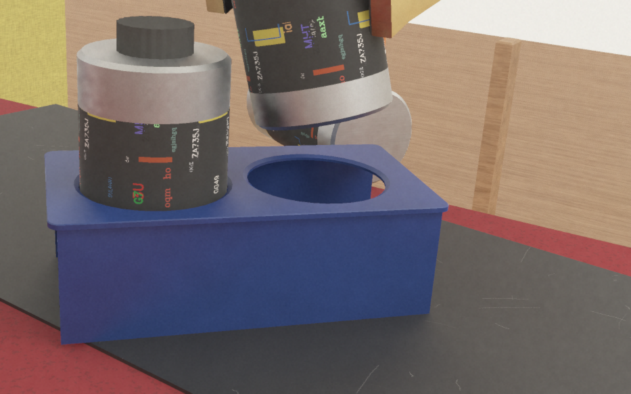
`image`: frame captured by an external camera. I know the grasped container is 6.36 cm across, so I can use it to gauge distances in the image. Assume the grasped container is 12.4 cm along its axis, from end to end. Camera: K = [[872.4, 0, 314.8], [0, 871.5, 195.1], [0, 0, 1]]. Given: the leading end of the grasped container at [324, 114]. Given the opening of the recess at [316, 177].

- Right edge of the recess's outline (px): [385, 182]
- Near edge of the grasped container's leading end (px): [322, 126]
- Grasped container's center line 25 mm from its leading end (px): [315, 60]
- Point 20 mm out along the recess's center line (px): [319, 135]
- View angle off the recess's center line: 71°
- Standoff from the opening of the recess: 29.3 mm
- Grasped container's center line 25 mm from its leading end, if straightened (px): [328, 60]
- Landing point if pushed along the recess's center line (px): [319, 174]

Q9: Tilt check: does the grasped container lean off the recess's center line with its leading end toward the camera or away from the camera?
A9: Toward
